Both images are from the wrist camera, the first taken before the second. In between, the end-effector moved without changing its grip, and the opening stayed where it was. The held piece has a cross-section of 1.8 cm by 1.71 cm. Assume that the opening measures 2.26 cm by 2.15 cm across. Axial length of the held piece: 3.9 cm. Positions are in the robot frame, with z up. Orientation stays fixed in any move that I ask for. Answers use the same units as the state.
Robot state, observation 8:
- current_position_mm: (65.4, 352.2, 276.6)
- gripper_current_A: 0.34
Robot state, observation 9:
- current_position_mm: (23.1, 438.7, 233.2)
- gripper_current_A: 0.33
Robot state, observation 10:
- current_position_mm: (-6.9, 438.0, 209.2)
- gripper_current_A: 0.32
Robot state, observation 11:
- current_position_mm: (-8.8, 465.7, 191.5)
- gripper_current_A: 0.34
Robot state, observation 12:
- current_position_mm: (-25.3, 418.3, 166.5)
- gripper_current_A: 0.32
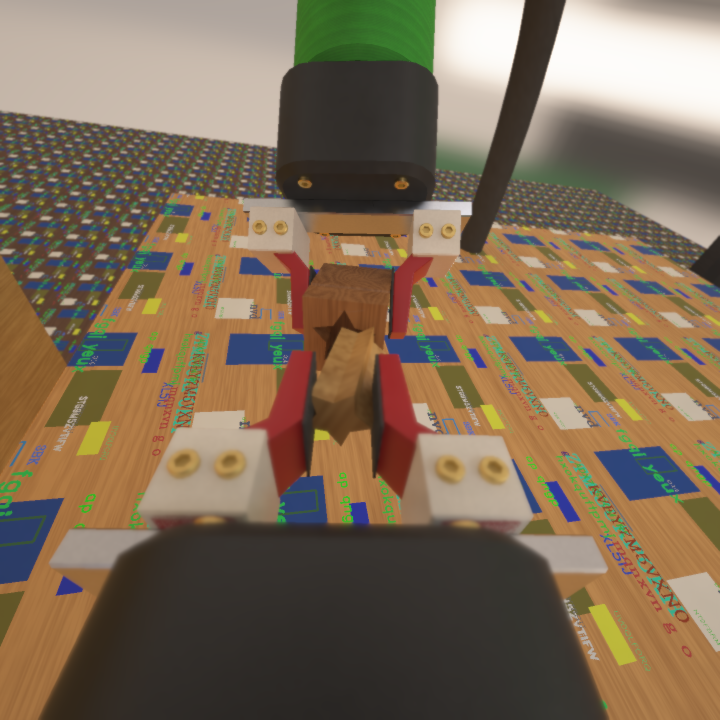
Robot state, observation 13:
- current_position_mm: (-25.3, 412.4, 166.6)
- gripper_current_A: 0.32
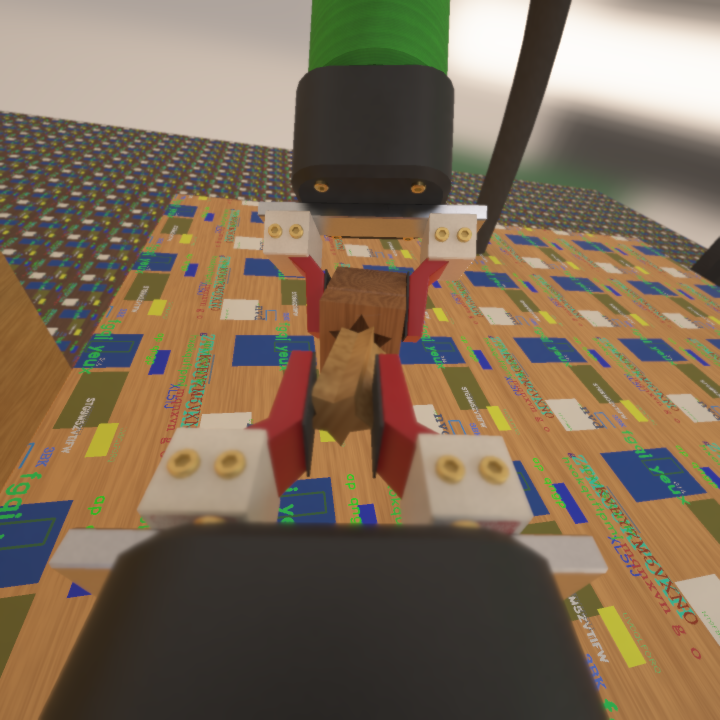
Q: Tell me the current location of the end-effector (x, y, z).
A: (-25.3, 412.4, 166.6)
